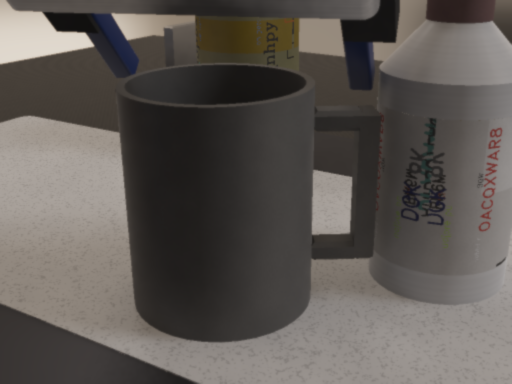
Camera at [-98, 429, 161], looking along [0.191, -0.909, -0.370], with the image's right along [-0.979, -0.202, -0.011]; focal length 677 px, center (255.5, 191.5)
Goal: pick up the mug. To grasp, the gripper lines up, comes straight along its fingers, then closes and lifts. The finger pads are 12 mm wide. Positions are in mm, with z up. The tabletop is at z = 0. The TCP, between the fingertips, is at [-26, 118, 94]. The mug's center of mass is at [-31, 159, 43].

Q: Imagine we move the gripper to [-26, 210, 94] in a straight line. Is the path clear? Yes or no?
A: Yes
